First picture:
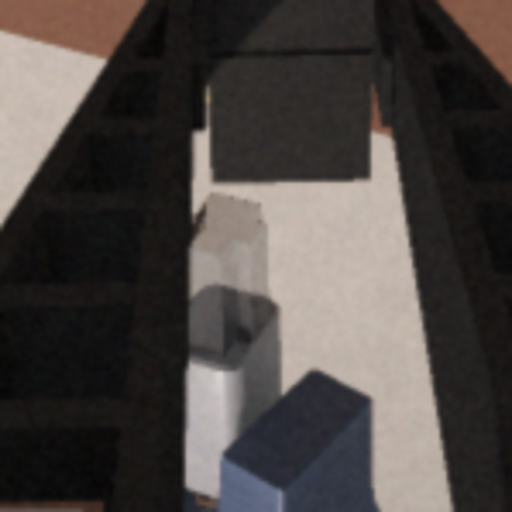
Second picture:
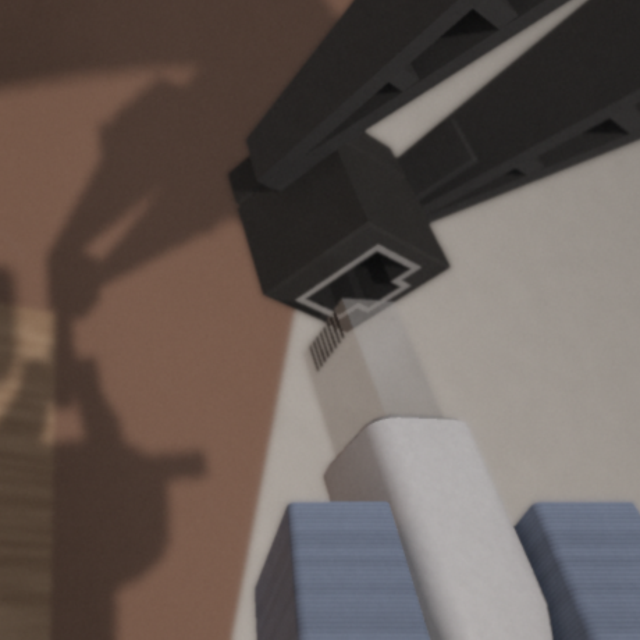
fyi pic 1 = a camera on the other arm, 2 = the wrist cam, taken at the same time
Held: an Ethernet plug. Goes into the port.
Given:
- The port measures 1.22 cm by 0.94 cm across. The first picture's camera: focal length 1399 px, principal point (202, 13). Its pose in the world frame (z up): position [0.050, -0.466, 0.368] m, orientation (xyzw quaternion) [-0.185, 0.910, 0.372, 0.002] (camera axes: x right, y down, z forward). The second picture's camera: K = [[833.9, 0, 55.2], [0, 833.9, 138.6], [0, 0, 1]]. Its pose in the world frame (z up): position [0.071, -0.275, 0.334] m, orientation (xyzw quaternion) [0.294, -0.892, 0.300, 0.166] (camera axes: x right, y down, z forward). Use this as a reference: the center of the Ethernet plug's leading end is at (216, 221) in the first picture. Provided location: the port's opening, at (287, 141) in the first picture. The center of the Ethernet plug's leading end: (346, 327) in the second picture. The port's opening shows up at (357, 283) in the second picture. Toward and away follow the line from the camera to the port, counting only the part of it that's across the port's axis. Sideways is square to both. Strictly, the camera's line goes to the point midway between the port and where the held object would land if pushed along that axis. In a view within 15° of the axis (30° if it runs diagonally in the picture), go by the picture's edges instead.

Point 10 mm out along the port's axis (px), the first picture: (288, 213)
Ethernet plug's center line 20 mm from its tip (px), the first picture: (221, 354)
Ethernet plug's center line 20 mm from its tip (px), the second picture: (408, 494)
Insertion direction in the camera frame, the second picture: [-0.07, -0.69, 0.72]
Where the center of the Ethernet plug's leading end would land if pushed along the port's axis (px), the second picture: (320, 258)
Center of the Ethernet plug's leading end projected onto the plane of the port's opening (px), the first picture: (213, 147)
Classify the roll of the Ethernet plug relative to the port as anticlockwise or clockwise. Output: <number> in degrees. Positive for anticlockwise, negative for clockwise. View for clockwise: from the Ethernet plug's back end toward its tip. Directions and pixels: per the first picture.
25
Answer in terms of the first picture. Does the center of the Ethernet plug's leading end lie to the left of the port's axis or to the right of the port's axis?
Left
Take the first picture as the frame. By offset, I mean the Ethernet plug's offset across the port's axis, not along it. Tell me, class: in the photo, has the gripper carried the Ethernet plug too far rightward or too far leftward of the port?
It has carried it too far leftward.
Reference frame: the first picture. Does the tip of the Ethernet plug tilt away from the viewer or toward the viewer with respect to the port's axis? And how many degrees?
0°
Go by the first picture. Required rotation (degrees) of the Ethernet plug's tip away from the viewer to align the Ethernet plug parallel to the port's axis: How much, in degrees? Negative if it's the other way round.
0
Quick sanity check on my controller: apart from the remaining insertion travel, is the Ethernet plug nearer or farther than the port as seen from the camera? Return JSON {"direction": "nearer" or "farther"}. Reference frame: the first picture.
{"direction": "nearer"}
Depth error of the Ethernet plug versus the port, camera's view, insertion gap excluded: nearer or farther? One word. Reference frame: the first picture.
nearer
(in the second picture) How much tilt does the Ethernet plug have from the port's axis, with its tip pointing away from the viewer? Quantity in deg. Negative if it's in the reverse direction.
0
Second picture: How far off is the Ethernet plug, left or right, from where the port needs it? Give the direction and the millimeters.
3.2 mm left
